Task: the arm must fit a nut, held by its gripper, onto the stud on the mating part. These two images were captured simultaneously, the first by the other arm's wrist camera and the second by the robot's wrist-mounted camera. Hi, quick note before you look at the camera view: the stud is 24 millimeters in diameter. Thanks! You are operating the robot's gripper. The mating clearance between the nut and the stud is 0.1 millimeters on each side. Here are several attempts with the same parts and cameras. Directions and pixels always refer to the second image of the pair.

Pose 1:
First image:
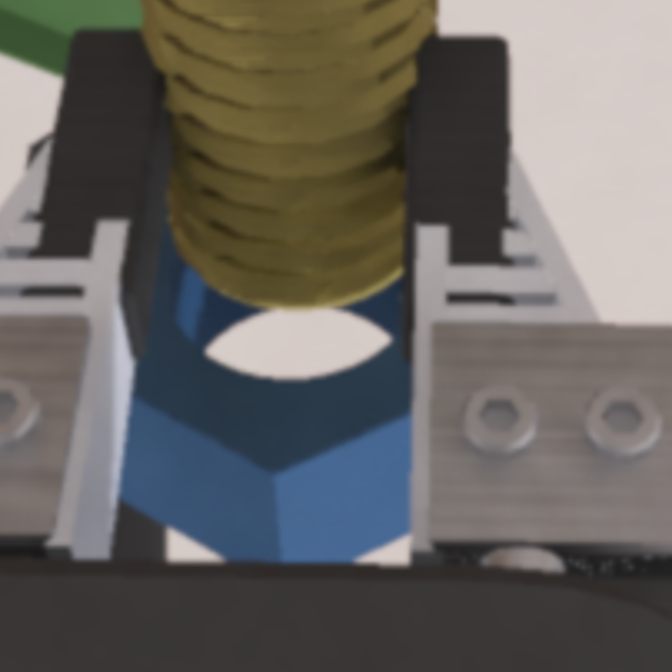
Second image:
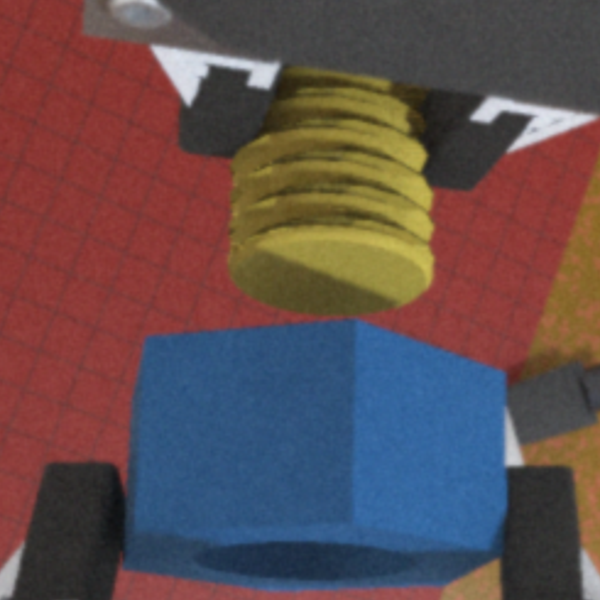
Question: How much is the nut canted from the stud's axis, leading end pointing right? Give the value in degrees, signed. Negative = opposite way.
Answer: 0.5

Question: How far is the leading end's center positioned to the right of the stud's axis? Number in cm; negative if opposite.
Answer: -0.20

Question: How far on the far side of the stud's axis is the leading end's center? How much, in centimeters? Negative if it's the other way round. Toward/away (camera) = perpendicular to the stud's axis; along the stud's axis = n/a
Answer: 0.24
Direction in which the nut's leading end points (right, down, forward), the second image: [0.00, -0.97, 0.23]

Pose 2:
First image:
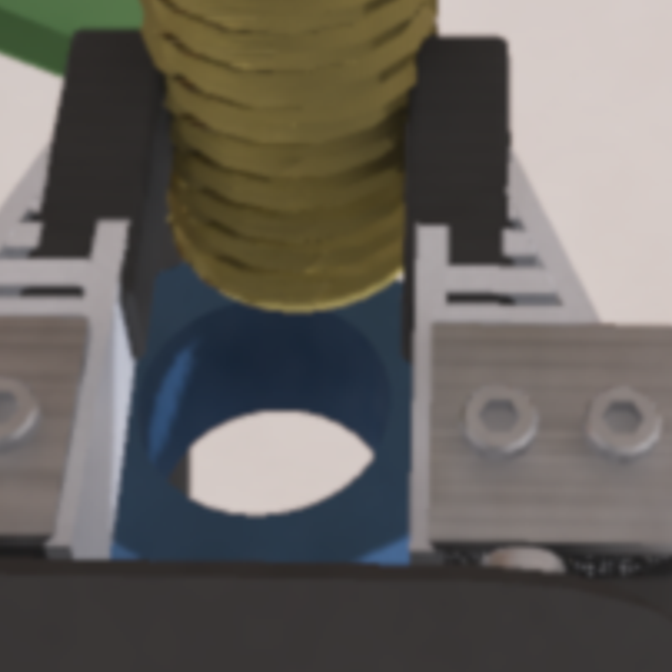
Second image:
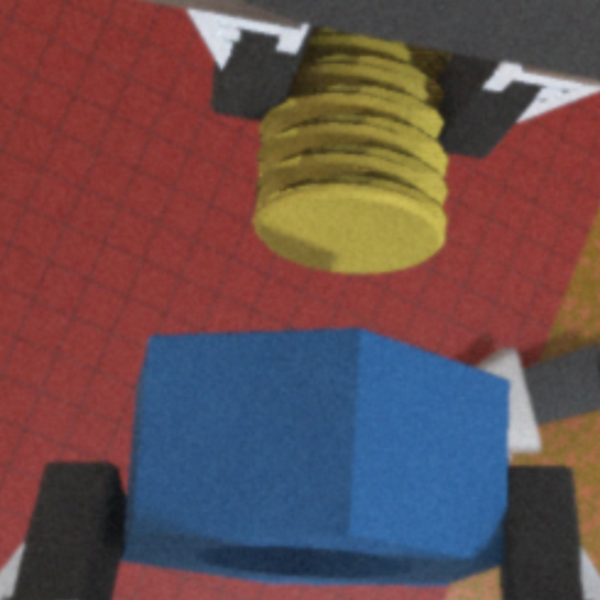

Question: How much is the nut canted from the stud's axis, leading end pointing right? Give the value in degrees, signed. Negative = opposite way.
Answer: 0.6

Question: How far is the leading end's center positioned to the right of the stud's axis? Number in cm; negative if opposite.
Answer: -0.31

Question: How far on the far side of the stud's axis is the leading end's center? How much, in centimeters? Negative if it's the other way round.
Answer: -0.61
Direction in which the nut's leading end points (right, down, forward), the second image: [0.04, -0.98, 0.20]

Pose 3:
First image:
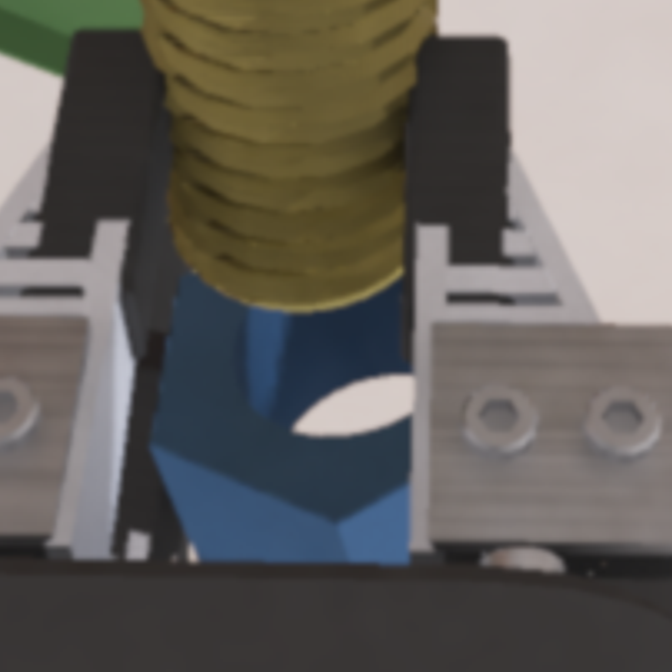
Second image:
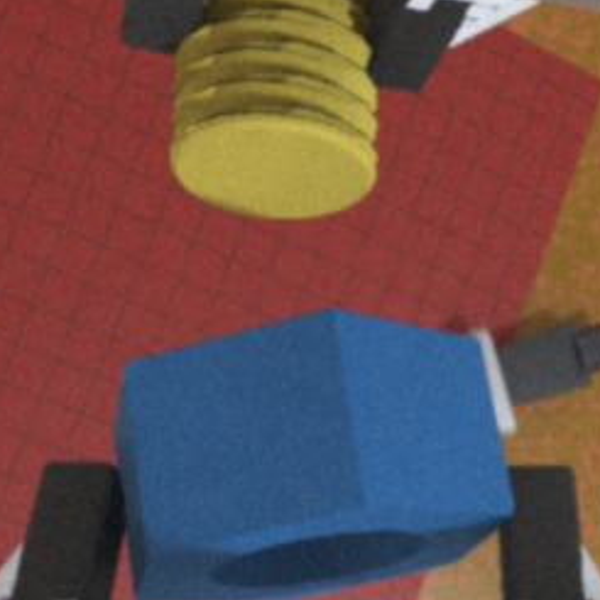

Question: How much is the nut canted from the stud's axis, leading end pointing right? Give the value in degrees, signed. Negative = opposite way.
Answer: -10.3

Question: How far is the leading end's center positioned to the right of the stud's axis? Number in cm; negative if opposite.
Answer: 0.28

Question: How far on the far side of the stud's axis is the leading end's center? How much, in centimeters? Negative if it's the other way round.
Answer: 0.47
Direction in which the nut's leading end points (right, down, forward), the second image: [-0.18, -0.95, 0.24]
